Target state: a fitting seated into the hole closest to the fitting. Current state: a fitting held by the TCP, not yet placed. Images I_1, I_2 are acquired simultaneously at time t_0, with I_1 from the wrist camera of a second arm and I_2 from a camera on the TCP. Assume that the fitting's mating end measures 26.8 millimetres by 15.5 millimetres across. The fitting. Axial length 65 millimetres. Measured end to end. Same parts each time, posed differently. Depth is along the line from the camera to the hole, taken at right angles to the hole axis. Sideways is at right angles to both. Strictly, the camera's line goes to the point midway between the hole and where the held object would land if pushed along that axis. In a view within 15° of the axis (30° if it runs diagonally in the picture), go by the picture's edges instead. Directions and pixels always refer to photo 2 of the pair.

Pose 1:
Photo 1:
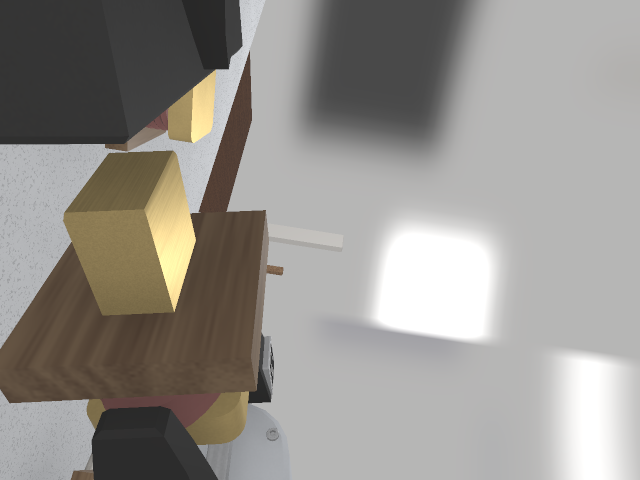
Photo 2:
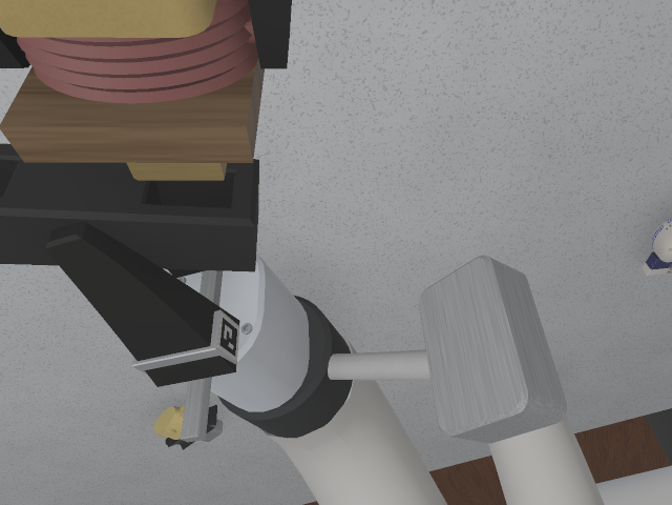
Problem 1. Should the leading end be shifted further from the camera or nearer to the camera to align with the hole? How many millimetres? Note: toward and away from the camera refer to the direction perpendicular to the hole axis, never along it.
2.7 mm further

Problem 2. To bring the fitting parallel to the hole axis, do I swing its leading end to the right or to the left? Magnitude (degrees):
7° left

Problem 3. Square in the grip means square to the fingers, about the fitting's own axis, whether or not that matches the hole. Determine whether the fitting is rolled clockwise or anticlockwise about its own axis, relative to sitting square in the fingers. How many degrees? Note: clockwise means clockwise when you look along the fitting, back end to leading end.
0°

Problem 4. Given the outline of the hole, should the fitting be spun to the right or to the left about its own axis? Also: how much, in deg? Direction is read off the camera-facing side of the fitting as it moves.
2° right

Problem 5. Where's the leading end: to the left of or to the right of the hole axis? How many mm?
0.8 mm left
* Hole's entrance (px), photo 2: [191, 185]
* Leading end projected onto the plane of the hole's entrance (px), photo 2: [189, 192]

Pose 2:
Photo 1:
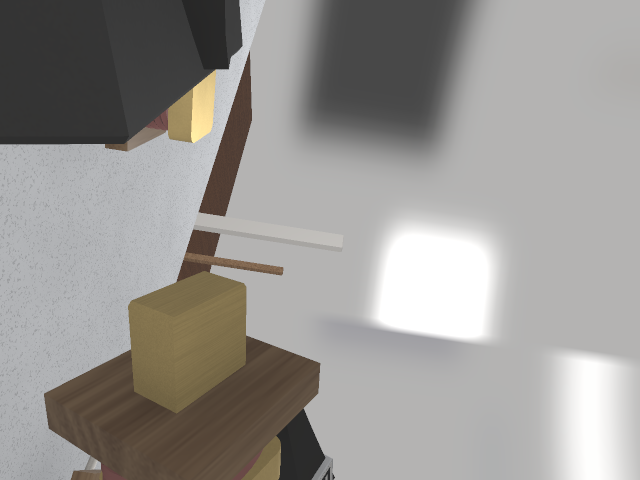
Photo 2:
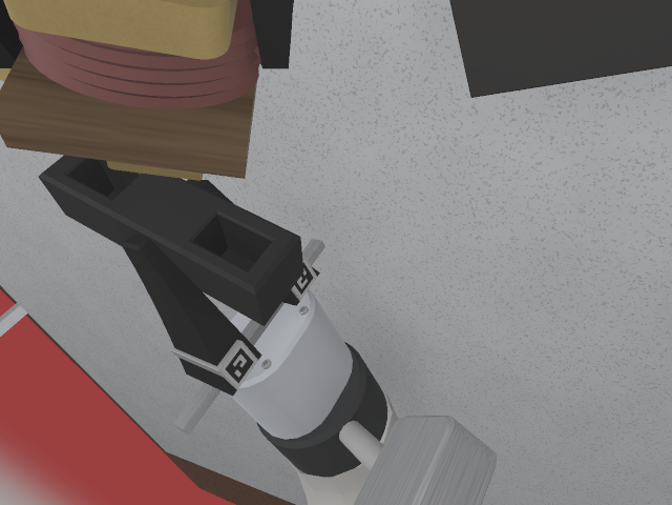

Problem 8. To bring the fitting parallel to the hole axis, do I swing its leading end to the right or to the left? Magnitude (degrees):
9° right

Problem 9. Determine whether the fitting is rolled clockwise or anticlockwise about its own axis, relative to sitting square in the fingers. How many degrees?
0°

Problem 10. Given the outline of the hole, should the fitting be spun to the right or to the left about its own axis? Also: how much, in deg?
30° left

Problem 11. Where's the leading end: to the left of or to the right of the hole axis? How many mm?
13.4 mm left

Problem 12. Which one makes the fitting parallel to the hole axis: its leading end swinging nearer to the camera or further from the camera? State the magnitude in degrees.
7° nearer
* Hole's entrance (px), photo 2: [231, 240]
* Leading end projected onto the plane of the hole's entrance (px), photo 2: [197, 246]

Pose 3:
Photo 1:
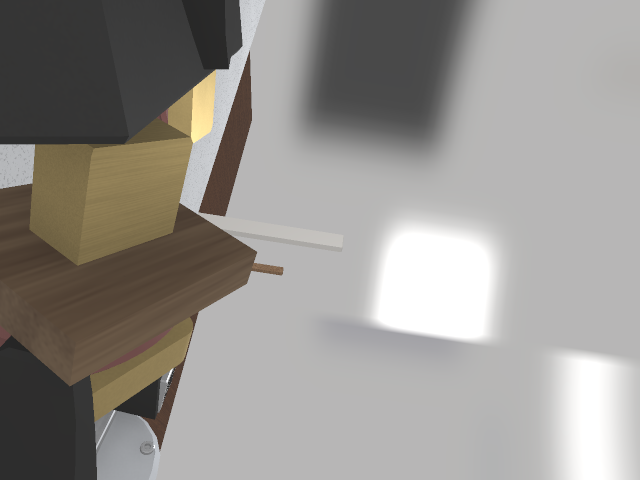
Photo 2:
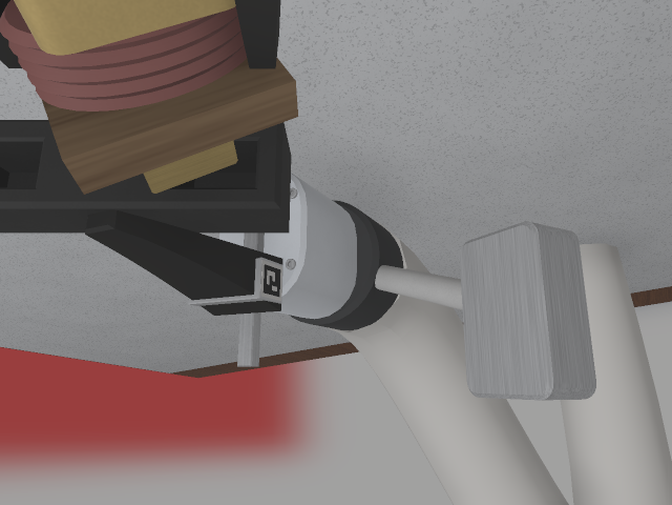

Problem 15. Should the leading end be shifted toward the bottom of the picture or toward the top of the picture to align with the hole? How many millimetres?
2.0 mm up

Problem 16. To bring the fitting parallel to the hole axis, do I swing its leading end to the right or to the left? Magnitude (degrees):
1° right

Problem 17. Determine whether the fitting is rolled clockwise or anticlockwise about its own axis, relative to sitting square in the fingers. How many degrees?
29° anticlockwise

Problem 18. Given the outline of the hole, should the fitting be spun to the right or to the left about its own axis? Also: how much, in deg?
29° left

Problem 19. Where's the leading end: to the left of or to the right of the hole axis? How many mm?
6.3 mm left

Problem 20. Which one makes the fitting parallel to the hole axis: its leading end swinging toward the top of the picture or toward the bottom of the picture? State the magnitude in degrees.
20° up
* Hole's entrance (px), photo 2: [212, 162]
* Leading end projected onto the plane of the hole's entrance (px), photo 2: [192, 168]

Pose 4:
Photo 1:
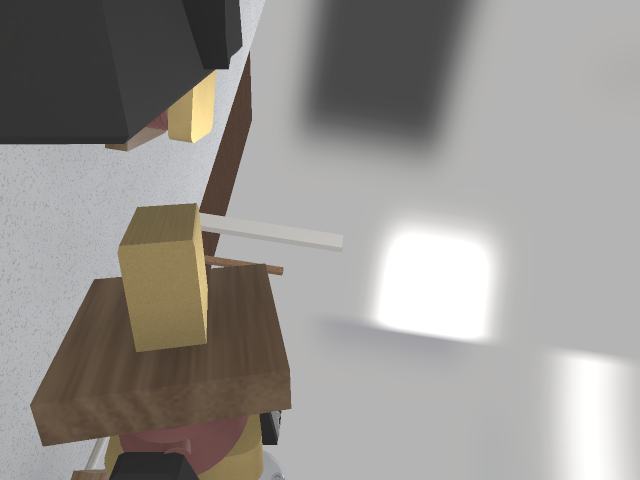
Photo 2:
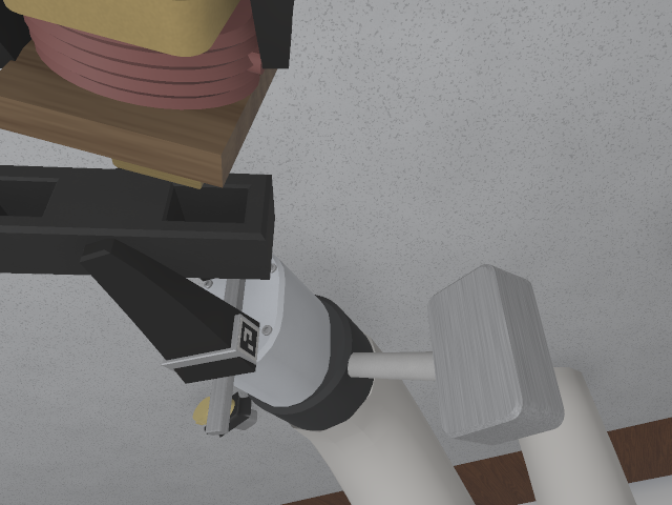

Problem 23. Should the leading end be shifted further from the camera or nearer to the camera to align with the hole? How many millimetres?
3.6 mm further

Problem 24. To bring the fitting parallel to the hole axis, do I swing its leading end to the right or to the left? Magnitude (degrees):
5° right

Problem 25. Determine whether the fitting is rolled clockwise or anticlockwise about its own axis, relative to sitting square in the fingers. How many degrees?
12° clockwise

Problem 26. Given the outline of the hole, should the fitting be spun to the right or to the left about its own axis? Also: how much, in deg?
12° right

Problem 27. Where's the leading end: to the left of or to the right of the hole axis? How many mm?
8.7 mm left

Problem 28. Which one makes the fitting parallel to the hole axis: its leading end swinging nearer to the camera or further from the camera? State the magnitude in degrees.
2° nearer
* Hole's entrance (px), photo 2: [207, 202]
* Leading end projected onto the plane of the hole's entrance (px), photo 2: [185, 215]

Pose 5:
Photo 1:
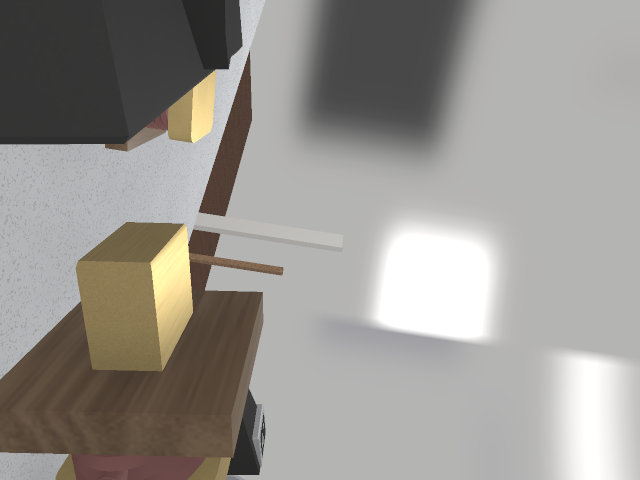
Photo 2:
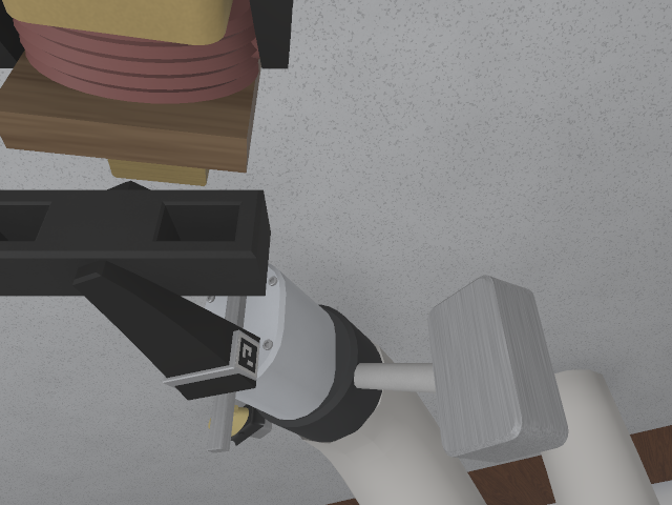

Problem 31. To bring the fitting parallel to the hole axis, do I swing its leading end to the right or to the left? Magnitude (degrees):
8° right

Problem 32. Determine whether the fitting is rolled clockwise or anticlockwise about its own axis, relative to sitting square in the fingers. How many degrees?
0°

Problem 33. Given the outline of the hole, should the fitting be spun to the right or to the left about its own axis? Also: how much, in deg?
0°

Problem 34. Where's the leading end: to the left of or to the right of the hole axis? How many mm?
3.4 mm left
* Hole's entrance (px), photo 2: [198, 220]
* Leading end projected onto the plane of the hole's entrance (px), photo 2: [189, 223]
